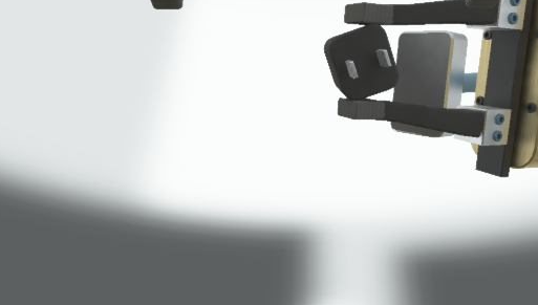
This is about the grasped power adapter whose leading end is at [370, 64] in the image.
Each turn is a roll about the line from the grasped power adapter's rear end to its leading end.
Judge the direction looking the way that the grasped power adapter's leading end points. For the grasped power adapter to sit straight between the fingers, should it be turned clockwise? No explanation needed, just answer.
No

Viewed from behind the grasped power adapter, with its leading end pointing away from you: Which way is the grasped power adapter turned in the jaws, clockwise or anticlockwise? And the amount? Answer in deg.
22 degrees clockwise

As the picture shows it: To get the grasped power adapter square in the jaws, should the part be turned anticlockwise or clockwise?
Clockwise

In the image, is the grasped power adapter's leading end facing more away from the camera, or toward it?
Toward
